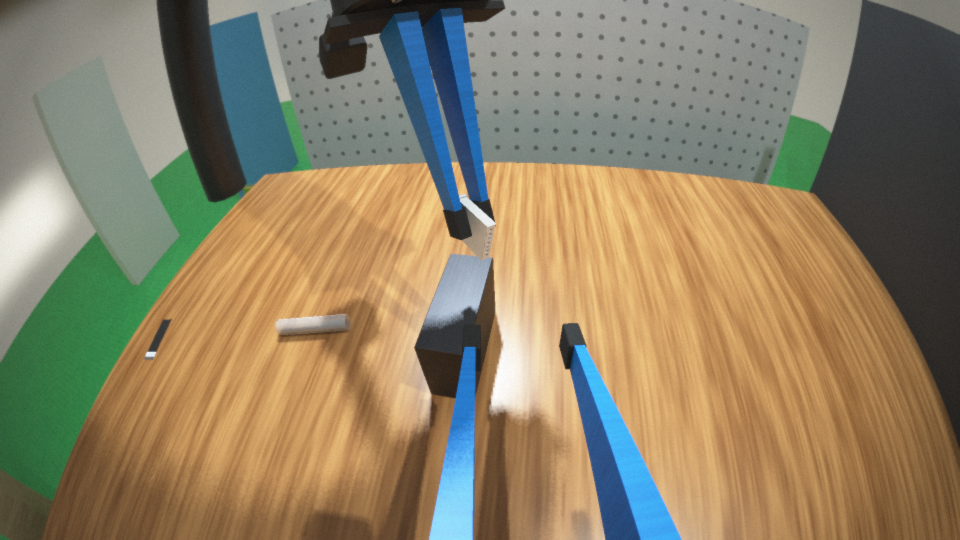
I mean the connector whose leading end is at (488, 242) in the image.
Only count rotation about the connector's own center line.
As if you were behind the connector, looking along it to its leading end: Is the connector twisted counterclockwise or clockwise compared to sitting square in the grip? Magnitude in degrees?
counterclockwise, 4.7 degrees

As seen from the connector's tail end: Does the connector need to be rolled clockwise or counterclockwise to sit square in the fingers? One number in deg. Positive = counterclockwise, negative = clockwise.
-4.7
